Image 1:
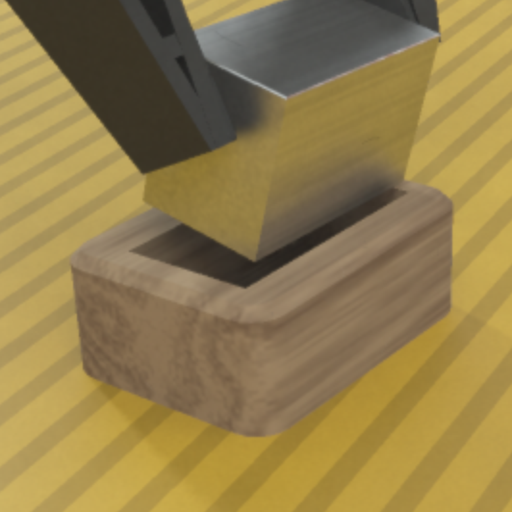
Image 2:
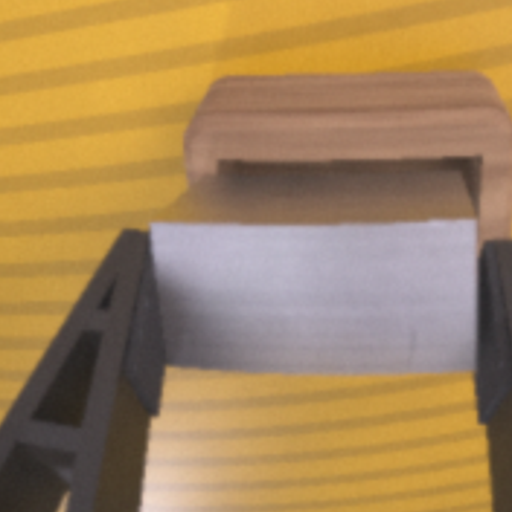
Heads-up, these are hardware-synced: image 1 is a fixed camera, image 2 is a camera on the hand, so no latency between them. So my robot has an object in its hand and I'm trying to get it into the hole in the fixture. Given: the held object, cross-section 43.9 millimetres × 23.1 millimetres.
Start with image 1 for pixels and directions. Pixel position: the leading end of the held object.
[278, 192]
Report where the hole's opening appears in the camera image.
[273, 220]
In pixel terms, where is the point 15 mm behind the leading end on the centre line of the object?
[294, 111]
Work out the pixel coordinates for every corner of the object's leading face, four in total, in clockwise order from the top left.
[142, 201], [298, 131], [402, 183], [254, 263]
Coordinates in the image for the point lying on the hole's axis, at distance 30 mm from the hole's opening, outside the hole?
[266, 46]
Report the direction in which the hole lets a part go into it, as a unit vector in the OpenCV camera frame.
[0.03, 0.86, 0.51]
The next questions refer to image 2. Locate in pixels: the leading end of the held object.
[332, 238]
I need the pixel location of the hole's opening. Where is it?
[350, 221]
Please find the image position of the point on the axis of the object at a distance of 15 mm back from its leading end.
[323, 269]
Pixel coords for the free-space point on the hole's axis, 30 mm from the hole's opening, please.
[348, 327]
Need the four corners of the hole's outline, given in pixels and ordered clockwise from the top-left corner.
[215, 159], [482, 155], [475, 272], [228, 275]
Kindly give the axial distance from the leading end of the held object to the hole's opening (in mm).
3.8
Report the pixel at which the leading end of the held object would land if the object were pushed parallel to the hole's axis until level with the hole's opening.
[333, 227]
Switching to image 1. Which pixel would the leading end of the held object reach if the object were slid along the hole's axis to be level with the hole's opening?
[279, 212]
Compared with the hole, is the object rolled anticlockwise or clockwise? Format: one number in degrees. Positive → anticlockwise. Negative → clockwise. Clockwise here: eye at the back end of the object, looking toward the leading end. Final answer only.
2
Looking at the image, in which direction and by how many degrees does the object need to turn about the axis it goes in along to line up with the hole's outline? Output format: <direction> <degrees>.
clockwise 2
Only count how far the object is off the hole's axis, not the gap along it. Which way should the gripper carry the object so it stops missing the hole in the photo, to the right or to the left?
It should carry it to the left.
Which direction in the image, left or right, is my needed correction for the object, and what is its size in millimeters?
Left, 1.0 mm
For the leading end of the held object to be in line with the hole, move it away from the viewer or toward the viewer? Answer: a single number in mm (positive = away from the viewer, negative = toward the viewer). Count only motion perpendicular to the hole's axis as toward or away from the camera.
-3.1
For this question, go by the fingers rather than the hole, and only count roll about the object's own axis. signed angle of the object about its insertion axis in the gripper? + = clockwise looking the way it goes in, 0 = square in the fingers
-4°
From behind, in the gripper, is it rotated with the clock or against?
against
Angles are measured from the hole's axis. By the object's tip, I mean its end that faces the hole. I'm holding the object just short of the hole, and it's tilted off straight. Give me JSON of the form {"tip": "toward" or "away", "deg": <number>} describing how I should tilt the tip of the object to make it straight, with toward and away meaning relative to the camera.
{"tip": "toward", "deg": 6}
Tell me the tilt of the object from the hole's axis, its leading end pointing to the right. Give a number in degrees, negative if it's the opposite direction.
-12
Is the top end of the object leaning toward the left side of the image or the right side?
Right side
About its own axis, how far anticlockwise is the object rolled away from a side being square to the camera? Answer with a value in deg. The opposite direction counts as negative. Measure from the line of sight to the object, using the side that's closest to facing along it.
-31
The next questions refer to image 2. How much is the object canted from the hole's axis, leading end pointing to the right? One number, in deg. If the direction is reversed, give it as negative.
4
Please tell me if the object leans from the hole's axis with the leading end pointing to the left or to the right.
Right
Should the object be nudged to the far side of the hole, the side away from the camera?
No
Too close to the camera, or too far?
Too far.
